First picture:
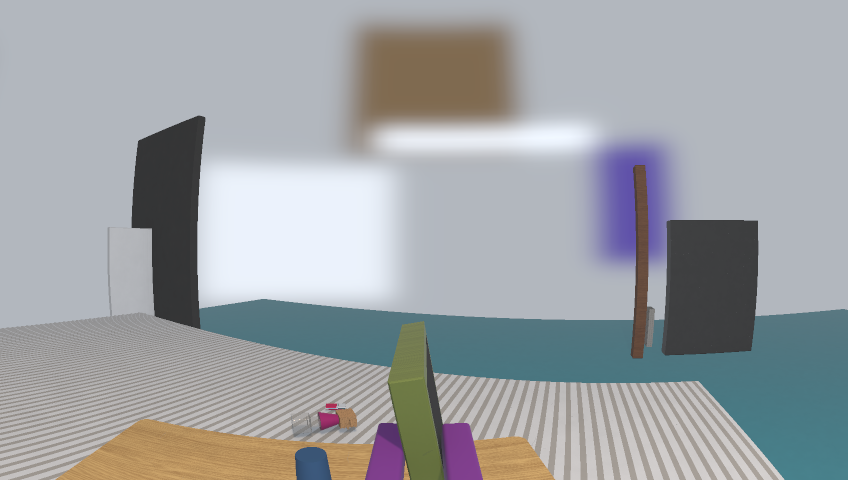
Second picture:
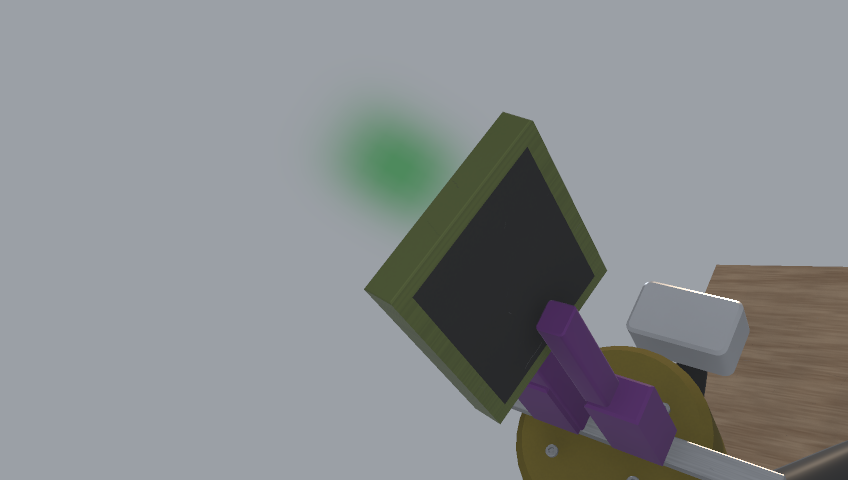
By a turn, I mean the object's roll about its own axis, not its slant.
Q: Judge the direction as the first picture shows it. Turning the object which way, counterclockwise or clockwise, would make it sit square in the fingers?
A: Clockwise
